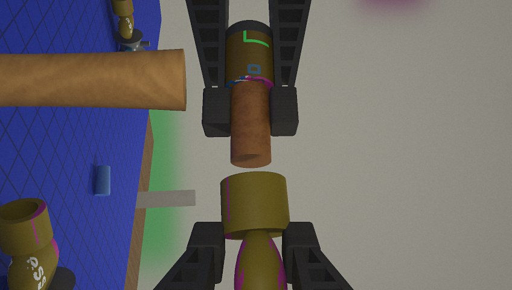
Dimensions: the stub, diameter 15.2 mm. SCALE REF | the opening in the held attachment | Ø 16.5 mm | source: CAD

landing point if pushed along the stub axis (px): [252, 160]

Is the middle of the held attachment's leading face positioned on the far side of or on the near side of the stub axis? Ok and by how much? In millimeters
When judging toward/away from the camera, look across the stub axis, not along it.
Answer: near side, 0.8 mm

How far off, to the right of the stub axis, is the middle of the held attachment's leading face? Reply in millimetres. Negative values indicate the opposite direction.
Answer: 0.7

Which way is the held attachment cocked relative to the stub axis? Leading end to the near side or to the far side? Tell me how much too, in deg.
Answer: 0°
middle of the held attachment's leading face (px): [253, 181]

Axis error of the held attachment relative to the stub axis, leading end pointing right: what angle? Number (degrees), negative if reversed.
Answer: -3

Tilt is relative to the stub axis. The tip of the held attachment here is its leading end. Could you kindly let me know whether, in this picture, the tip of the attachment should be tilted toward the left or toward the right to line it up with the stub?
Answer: The tip should be tilted toward the right.
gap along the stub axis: 8.0 mm
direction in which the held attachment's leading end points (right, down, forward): [-0.07, -0.92, 0.39]
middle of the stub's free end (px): [250, 161]
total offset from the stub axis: 1.1 mm
